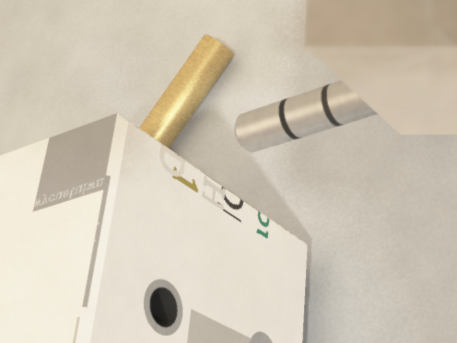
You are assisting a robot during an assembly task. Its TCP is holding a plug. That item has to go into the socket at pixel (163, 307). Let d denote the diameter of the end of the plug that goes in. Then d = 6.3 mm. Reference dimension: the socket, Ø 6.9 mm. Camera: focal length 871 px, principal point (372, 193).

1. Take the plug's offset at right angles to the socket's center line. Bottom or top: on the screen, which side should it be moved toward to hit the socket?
bottom

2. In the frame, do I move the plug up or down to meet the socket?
down
